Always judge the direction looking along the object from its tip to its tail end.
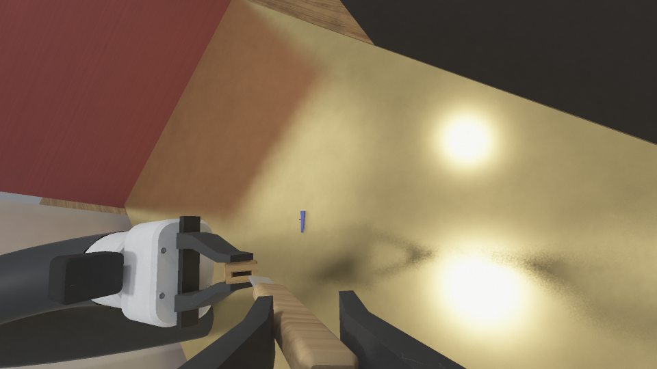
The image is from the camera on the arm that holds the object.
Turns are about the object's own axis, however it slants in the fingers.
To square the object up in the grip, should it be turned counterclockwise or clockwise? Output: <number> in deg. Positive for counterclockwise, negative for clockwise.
-13
